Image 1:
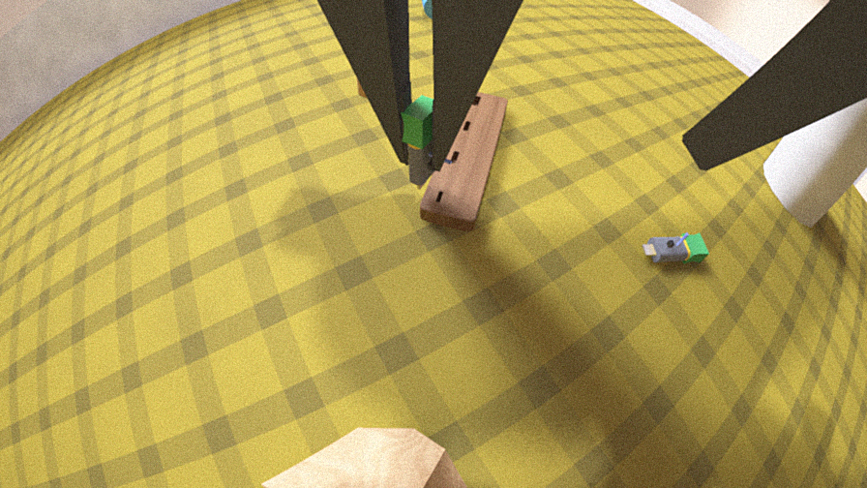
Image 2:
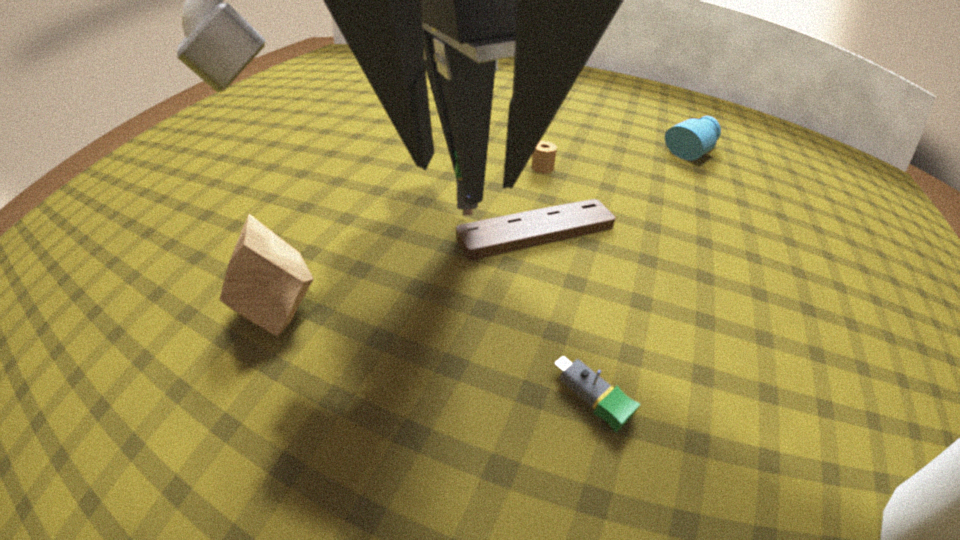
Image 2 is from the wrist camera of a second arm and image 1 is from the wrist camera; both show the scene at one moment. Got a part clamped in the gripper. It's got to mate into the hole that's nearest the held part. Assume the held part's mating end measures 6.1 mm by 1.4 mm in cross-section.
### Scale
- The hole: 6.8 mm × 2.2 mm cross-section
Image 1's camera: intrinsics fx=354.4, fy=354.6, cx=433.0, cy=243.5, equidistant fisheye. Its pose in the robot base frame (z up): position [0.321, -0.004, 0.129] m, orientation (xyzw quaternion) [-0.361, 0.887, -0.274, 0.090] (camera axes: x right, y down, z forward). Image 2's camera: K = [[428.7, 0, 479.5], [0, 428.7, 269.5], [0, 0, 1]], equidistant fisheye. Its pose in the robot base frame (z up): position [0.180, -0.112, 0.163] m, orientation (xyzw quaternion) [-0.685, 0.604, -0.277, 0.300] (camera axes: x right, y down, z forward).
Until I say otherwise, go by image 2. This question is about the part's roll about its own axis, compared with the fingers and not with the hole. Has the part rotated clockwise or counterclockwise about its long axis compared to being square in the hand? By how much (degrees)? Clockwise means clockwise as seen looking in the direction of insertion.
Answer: 15 degrees clockwise
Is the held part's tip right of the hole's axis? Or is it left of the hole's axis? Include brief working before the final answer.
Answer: Tip at (467, 214), hole at (472, 229)
Gap along the axis ≈ 5.2 mm
Pushed straight in, it lands at (467, 221)
Its miss has a component of 5.3 px left
Scale that way ≈ 1.63 px/mm
Offset = 5.3 / 1.63 = 3.3 mm
So: left
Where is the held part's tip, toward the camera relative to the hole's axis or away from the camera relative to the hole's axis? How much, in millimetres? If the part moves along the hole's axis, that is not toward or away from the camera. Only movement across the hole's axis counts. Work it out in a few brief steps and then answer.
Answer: Image 2: tip at (467, 214), hole at (472, 229)
Image 1: tip at (421, 185), hole at (439, 196)
Let g be the gap along the axis, d the offset away from image 2's camera, and s the offset to the right in image 2
s ≈ -3.2 mm
In image 2 it looks 8.7 mm out along the axis: 0.81 g + 0.59 d = 8.7
In image 1 it looks -8.2 mm across the axis (right is positive): -0.85 d + 0.53 s = -8.2
Solving: g = 5.2 mm, d = 7.7 mm
So: 7.7 mm away
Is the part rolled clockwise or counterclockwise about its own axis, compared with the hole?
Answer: clockwise
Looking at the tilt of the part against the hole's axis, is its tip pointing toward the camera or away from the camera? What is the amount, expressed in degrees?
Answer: 1 degree toward
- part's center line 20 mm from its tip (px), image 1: (421, 151)
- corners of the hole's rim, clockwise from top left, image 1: (439, 190), (443, 191), (439, 202), (435, 201)
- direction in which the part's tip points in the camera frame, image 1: [-0.02, 0.55, 0.84]
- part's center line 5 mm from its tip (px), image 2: (467, 208)
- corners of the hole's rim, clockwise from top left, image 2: (466, 229), (477, 226), (478, 228), (468, 231)
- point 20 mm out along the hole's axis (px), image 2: (472, 201)
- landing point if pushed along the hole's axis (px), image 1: (421, 193)
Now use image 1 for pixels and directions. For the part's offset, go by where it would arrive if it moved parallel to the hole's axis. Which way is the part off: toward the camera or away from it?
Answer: Away from the camera, 1.6 mm.
